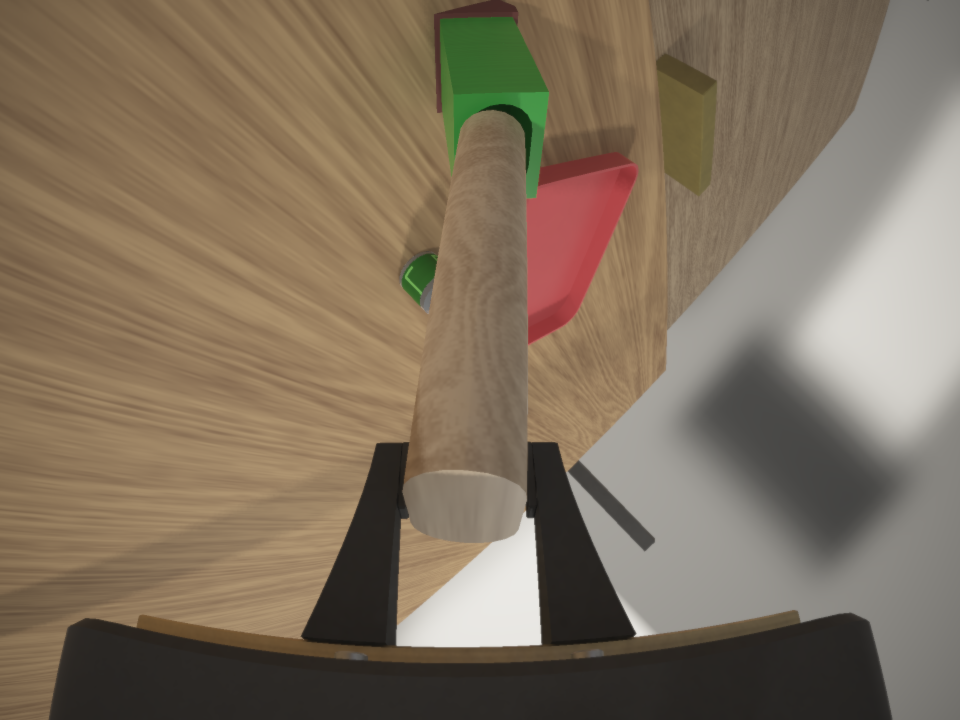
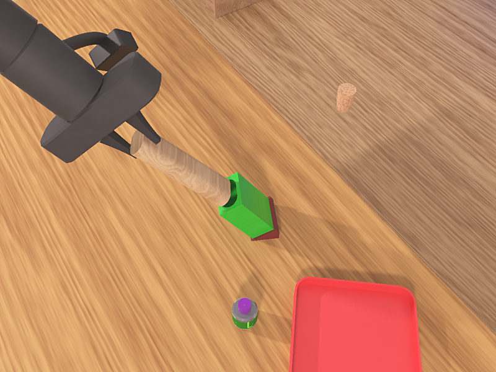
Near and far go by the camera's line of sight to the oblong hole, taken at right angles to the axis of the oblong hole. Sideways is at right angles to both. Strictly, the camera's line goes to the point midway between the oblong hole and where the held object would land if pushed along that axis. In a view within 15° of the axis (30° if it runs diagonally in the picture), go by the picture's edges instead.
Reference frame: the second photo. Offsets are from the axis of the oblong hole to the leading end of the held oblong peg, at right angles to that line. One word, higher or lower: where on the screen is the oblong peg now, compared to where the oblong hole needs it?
lower

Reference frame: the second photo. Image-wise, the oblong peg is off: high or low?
Low

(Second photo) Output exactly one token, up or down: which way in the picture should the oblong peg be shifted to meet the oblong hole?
up

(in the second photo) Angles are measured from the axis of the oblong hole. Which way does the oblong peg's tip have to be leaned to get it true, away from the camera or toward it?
Away

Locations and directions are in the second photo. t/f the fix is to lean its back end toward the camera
true

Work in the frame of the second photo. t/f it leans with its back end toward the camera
false

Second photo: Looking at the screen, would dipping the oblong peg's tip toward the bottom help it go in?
Yes

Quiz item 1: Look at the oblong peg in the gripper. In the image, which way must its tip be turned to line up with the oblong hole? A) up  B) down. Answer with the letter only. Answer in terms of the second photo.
B

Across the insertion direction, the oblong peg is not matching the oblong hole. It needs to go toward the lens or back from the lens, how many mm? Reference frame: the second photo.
Toward the lens, 2.1 mm.

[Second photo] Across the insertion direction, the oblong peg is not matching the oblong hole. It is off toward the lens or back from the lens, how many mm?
Back from the lens, 2.1 mm.

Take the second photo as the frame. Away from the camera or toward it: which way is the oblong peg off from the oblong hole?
away
